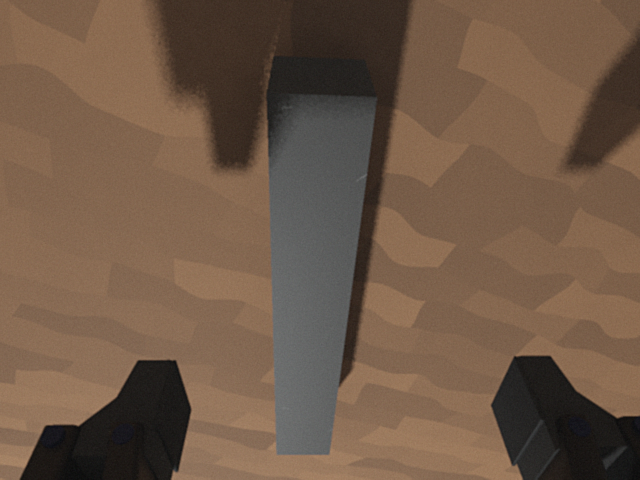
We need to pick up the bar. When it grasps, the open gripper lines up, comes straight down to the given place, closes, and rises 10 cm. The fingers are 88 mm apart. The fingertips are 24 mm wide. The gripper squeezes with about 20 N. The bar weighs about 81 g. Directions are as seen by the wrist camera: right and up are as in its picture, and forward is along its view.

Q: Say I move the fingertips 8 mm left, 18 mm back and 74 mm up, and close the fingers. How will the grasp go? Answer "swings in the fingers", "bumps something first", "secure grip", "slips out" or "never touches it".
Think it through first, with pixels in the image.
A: Open fingertips: [126, 93] and [499, 95]
Their height above the table: 12 mm
Way in: clear.
The fingers overlap it by 13 mm from their tips.
Width at the pads: 22 mm
Once gripped, the pads press on it head-on.
Weight: about 81 g
Center of mass: [309, 309], 73 mm horizontally from the middle of where it's gripped
The pads can hold that.
Answer: secure grip
